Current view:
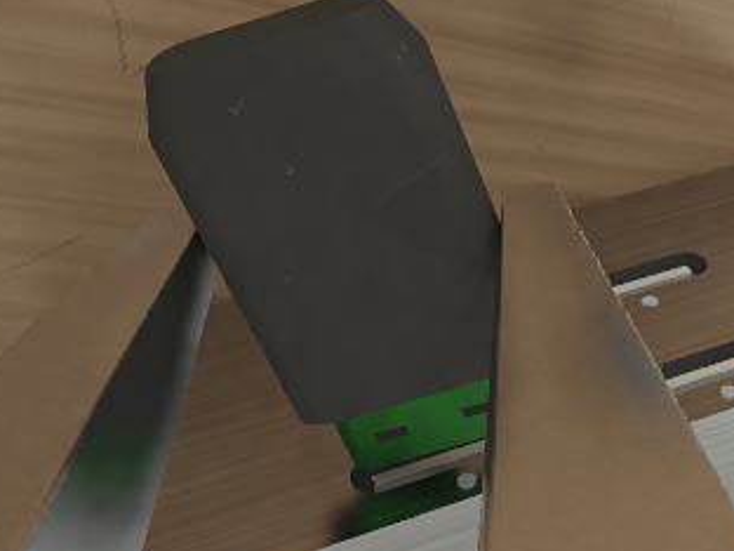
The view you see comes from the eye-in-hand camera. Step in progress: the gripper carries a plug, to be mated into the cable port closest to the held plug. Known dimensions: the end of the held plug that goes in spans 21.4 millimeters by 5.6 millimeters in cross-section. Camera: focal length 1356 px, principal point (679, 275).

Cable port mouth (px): (449, 450)
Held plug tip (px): (450, 433)
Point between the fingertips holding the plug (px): (363, 214)
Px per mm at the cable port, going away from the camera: 5.9
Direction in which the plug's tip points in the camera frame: [0.27, 0.82, 0.50]
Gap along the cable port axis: 4 mm
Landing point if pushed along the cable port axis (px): (454, 459)
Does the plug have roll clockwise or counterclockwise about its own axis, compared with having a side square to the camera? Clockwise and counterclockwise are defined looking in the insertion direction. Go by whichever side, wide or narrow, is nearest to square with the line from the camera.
Clockwise
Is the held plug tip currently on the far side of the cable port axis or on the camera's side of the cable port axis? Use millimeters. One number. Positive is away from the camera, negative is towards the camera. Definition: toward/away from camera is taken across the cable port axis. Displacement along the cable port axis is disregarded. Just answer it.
-2
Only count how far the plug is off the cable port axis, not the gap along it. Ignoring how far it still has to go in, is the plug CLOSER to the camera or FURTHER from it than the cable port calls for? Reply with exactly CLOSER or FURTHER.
CLOSER
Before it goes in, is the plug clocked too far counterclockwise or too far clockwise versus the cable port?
clockwise
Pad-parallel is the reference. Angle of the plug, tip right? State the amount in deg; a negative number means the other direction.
14
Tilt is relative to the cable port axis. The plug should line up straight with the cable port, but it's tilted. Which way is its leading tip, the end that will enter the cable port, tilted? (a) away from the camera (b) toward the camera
b
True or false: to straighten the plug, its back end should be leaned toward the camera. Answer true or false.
true
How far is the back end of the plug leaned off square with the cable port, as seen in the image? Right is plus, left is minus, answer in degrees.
-14°
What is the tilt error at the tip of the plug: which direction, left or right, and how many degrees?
Right, 14°
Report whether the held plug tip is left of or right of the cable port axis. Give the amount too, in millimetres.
0 mm
